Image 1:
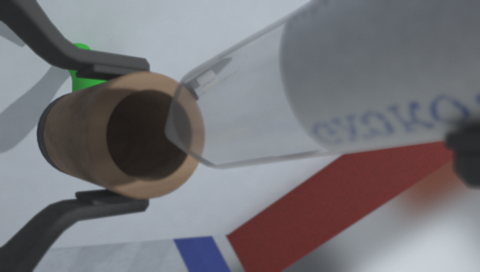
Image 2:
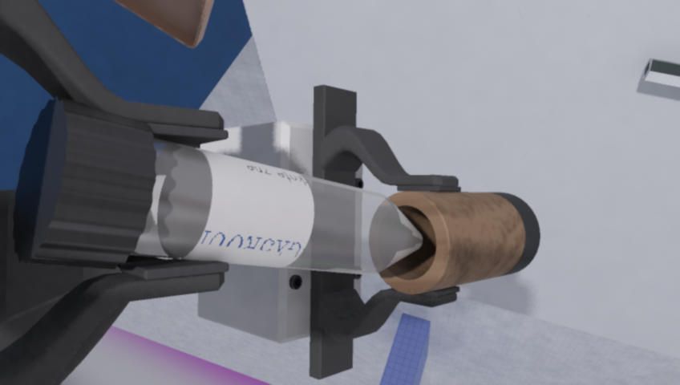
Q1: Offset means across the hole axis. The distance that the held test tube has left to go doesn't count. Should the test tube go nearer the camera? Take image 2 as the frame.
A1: No
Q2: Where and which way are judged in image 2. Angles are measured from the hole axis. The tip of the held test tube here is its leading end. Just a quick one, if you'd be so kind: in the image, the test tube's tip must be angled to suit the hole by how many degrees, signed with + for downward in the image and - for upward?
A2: -9.1°
